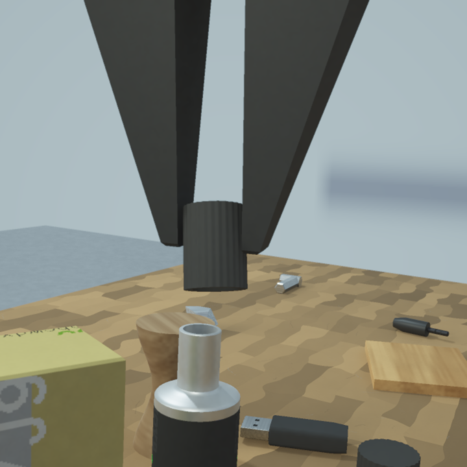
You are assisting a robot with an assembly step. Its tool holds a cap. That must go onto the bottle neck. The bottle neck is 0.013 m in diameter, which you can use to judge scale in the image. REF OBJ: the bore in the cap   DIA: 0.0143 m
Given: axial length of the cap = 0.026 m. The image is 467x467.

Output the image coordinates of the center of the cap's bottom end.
[215, 289]

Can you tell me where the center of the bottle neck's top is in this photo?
[200, 329]

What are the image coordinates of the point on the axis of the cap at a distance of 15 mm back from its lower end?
[214, 241]

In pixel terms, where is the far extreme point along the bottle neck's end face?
[200, 323]

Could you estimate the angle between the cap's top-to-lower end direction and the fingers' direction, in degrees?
17.8

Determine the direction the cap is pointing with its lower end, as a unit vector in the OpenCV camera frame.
[0.02, 0.99, -0.16]

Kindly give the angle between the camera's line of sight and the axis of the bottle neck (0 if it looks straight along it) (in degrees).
73.6

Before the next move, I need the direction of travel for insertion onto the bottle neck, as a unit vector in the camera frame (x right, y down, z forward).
[-0.05, 0.99, 0.14]

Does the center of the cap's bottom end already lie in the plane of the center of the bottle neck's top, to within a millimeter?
no

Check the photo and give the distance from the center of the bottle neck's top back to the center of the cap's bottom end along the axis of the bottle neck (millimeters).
12.0

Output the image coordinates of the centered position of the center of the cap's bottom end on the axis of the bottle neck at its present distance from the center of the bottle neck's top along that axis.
[202, 290]

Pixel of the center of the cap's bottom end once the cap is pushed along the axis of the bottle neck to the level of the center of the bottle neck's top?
[213, 327]

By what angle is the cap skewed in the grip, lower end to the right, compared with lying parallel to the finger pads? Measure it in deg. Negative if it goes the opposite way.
+8.5

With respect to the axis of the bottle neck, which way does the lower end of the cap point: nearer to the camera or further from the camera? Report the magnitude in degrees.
17.5° nearer

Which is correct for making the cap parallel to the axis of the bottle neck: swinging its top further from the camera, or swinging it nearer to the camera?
nearer

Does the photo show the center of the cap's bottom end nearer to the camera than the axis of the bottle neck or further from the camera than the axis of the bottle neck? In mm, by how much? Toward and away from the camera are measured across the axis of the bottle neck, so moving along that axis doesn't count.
2.7 mm further

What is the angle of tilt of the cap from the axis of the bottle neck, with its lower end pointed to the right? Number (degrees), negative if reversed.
+3.4
